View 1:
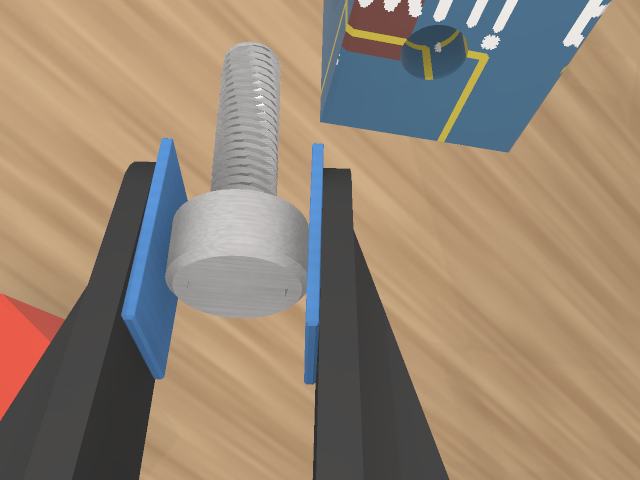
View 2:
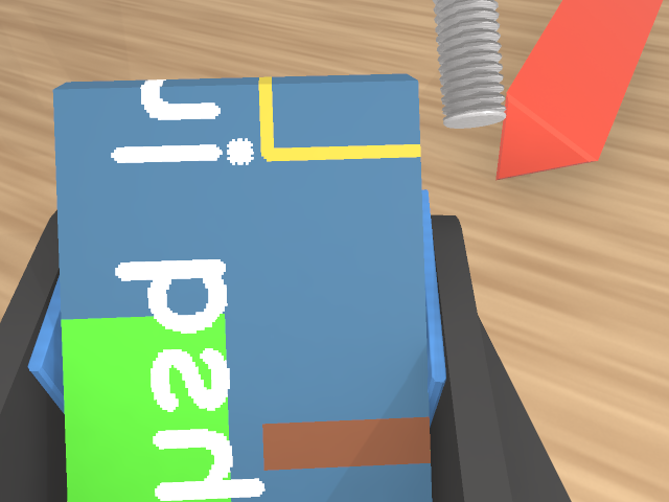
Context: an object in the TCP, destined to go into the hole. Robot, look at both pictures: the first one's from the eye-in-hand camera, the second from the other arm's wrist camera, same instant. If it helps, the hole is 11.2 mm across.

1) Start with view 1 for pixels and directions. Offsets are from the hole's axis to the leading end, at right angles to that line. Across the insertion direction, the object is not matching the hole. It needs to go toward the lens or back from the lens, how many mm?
Toward the lens, 1.4 mm.

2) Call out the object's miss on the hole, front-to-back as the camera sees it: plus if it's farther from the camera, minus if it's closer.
+1.4 mm

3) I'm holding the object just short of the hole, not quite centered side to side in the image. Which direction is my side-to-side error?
Leftward.

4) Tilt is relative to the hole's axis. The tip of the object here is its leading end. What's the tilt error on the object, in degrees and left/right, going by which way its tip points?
2° left

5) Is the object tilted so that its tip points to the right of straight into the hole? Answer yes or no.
no
